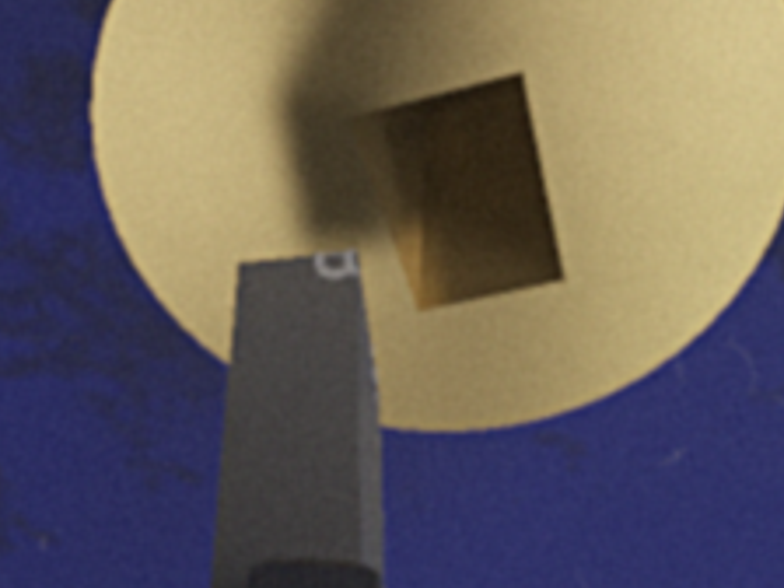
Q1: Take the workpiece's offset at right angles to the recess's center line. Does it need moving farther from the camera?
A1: No.
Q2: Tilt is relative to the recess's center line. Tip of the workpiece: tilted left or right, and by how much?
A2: Left by 4°
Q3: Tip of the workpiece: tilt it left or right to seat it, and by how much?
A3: Right by 4°
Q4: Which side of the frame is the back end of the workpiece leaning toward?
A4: Right
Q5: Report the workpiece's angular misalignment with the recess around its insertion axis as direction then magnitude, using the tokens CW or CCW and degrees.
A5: CW 11
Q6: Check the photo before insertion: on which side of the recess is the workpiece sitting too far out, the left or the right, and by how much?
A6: The left, 14.5 mm
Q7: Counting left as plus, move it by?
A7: -14.5 mm
